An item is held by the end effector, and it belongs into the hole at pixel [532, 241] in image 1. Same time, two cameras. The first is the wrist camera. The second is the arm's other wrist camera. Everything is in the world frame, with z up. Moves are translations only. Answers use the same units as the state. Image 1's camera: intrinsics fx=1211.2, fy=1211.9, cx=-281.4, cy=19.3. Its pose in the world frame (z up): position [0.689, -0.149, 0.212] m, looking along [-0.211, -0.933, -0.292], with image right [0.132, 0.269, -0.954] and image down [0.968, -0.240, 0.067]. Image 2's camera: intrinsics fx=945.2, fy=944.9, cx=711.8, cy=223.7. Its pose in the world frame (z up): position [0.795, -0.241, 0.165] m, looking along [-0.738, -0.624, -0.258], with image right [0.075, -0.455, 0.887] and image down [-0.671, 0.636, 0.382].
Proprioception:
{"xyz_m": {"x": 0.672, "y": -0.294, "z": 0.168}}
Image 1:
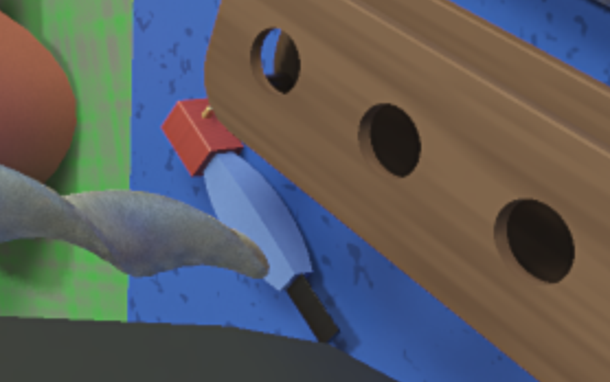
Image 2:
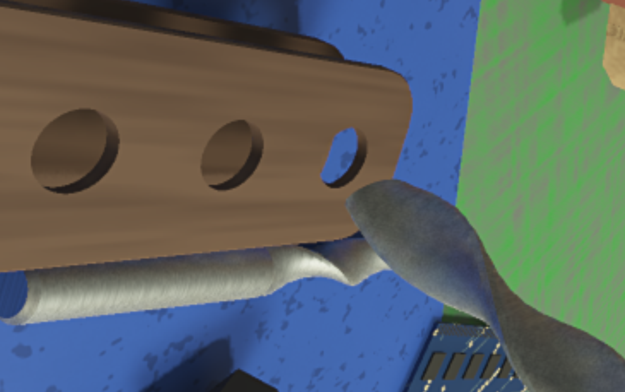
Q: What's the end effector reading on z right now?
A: 0.168
